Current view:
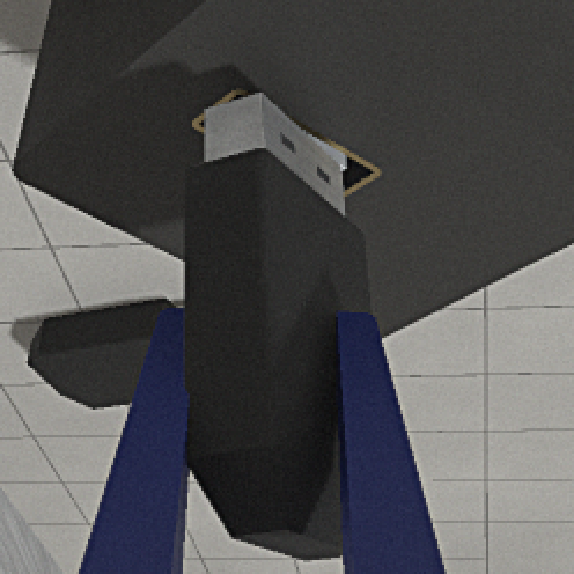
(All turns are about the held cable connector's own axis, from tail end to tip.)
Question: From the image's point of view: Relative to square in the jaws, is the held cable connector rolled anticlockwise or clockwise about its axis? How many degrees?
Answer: anticlockwise, 28°
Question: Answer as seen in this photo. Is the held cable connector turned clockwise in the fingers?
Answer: no
